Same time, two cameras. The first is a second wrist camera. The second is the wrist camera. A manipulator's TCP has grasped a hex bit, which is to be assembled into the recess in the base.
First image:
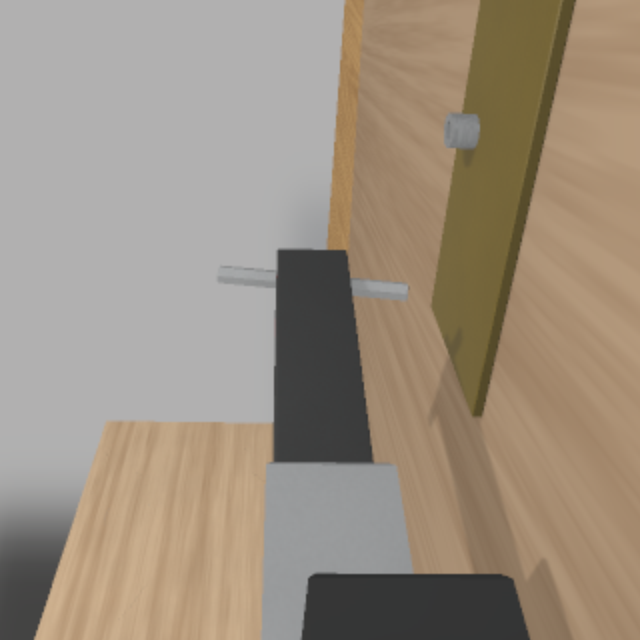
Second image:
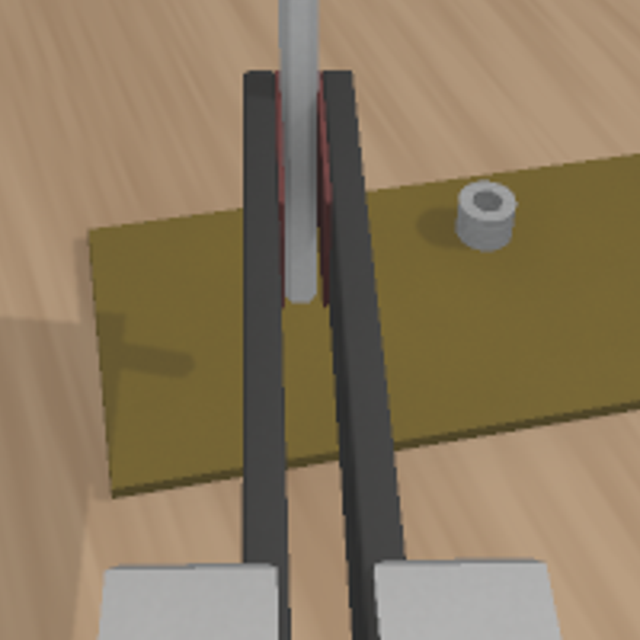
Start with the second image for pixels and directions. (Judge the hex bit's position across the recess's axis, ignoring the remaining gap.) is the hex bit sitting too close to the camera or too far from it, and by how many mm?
too close to the camera, 31.7 mm
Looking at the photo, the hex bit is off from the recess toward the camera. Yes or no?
Yes
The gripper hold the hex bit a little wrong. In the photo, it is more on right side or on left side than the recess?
Left side
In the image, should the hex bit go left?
No
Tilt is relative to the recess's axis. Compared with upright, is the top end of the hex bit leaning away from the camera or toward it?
away
